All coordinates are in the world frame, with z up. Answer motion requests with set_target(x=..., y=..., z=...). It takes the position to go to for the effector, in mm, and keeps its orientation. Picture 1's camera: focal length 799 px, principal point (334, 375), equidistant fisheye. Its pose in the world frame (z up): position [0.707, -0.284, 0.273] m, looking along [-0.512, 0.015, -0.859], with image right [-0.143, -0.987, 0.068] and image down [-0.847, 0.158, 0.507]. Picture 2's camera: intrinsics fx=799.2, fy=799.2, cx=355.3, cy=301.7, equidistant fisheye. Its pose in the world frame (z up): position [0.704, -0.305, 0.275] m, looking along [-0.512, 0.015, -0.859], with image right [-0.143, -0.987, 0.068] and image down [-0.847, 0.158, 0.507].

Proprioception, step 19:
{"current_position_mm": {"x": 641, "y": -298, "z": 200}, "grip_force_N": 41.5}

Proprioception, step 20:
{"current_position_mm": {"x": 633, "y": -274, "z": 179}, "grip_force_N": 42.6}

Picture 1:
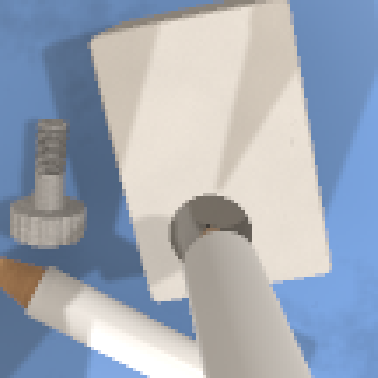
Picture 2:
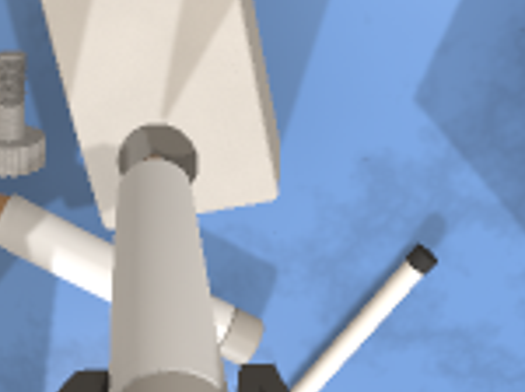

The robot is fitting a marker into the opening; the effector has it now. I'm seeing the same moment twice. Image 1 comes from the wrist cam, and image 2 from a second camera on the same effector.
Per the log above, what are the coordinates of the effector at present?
{"x": 633, "y": -274, "z": 179}
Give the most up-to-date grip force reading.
42.6 N
